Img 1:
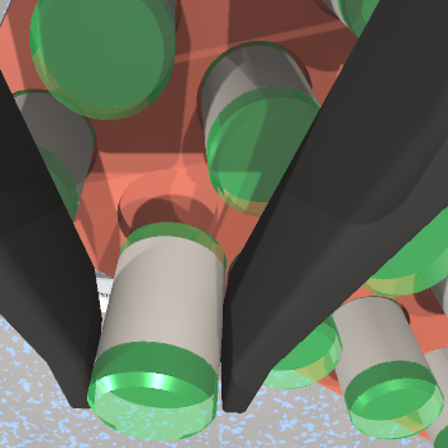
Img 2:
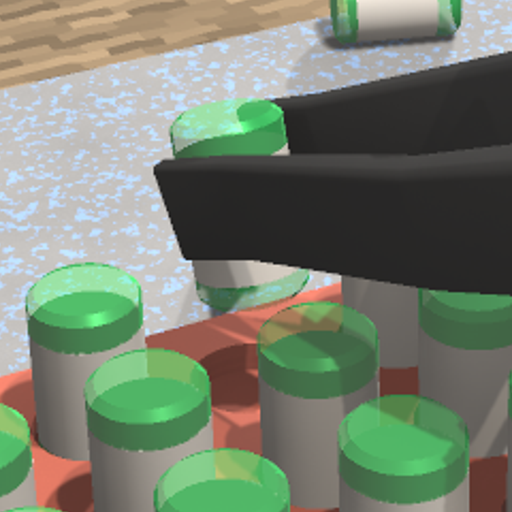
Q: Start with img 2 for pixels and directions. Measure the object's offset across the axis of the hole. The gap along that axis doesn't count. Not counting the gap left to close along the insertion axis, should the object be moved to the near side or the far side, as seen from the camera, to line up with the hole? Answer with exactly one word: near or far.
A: far
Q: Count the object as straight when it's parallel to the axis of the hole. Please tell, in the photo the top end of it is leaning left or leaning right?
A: left
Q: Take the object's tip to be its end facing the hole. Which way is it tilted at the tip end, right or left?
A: right
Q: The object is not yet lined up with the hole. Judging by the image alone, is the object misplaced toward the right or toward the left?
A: Toward the right
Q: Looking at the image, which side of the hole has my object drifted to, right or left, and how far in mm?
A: Right, 2 mm
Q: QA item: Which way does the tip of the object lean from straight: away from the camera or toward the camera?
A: The tip leans 12° toward the camera.
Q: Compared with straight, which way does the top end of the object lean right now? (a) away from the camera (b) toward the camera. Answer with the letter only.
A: a
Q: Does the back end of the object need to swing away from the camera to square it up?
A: No
